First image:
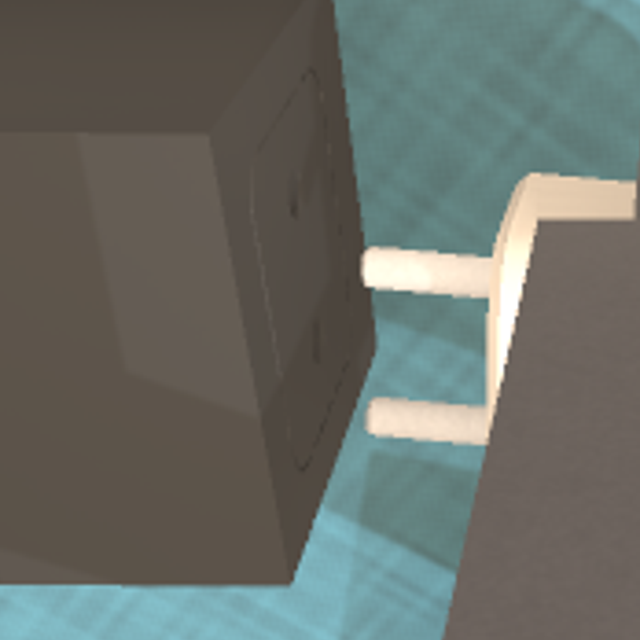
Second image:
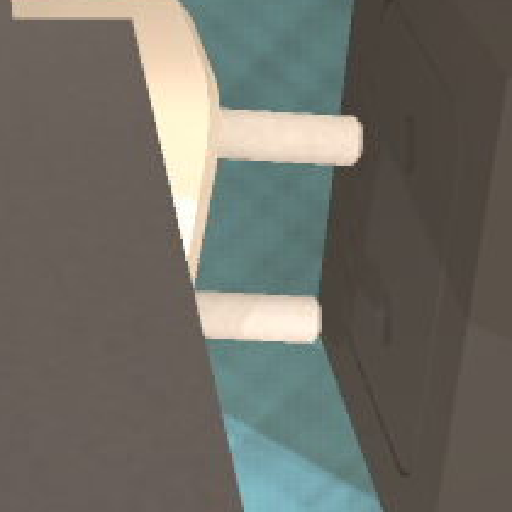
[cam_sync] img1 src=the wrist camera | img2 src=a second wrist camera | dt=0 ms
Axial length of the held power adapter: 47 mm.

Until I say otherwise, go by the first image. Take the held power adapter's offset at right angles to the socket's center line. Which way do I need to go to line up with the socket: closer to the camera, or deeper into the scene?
Deeper into the scene.

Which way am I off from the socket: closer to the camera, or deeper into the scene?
Closer to the camera.

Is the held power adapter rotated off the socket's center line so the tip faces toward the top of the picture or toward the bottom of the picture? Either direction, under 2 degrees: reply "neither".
Up

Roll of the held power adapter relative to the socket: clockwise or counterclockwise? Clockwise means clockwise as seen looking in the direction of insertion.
Clockwise

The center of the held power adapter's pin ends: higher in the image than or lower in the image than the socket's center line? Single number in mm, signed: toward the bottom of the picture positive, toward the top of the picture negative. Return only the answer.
8.3

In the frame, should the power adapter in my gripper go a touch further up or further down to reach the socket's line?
up

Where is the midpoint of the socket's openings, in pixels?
(307, 268)

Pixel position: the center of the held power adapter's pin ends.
(367, 343)

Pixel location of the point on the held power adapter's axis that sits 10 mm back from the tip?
(456, 351)

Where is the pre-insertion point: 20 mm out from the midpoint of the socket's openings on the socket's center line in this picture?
(482, 270)

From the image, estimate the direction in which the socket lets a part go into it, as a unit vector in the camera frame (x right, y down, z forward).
[-1.00, -0.01, 0.00]

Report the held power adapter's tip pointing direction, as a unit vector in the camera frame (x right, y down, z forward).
[-1.00, -0.09, -0.01]

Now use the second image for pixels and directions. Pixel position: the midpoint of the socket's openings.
(396, 233)

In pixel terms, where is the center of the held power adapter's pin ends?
(336, 233)

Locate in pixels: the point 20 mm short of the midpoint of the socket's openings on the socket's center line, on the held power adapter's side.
(188, 232)

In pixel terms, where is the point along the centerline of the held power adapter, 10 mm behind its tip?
(228, 227)

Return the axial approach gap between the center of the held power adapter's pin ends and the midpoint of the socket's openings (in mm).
7.9

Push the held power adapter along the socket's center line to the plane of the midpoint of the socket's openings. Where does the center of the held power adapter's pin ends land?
(423, 233)

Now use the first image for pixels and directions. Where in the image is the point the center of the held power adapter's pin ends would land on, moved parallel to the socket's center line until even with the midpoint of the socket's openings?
(295, 342)

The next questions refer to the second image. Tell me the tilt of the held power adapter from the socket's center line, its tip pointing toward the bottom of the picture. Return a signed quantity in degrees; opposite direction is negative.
3
